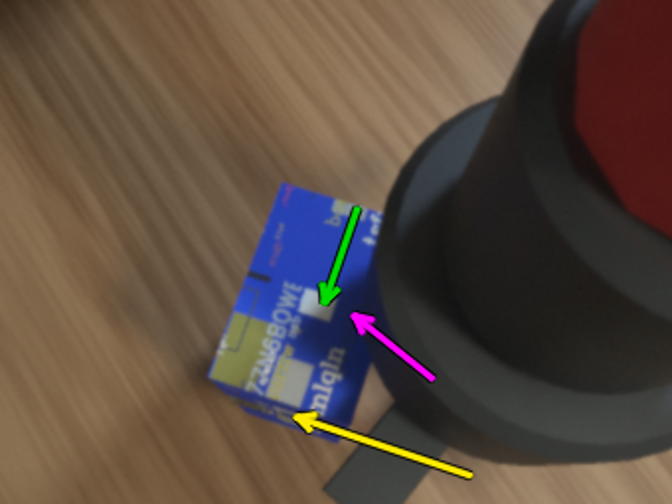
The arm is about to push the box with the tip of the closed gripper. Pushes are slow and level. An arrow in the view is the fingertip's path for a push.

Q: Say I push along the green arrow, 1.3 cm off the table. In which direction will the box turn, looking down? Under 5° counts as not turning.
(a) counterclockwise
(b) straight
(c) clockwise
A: b
